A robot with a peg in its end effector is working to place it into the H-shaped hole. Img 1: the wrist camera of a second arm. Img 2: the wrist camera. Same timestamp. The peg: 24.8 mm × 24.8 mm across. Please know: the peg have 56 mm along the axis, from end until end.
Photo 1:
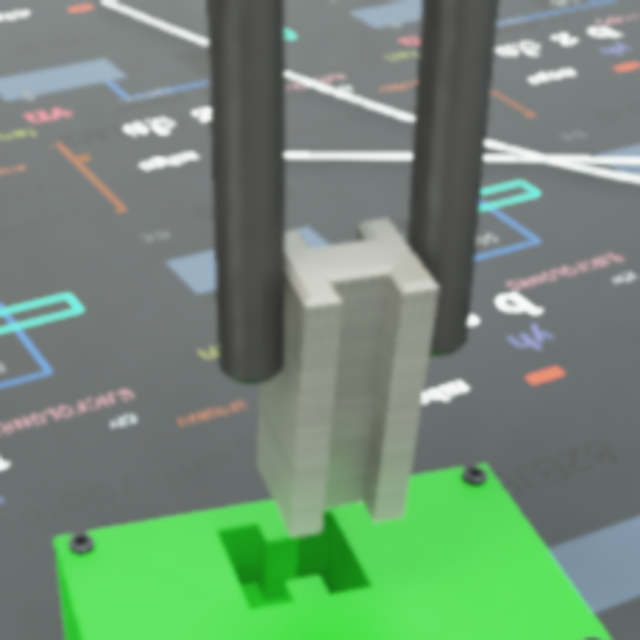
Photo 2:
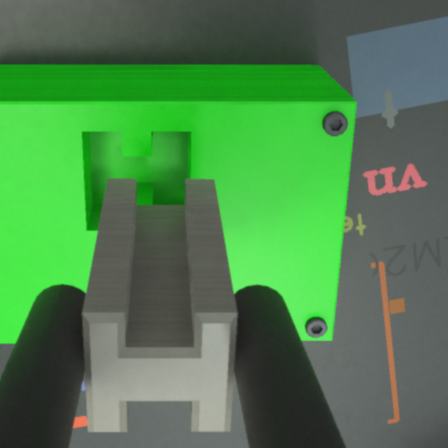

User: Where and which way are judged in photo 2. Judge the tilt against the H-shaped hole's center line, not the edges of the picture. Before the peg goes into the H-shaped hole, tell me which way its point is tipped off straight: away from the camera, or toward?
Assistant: Toward
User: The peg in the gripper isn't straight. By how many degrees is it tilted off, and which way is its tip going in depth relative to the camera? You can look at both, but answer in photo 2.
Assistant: 2°, tip toward the camera
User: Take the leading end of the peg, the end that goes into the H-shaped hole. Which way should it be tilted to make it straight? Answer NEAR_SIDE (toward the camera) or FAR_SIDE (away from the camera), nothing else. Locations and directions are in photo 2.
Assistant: FAR_SIDE
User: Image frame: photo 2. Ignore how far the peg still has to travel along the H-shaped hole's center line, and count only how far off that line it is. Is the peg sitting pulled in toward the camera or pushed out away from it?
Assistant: Pushed out away from the camera, 2.9 mm.
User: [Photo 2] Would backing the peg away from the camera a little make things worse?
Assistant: Yes
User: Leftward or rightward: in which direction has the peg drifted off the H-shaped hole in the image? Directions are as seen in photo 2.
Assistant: Rightward
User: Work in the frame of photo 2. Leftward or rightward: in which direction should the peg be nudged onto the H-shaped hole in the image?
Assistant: Leftward
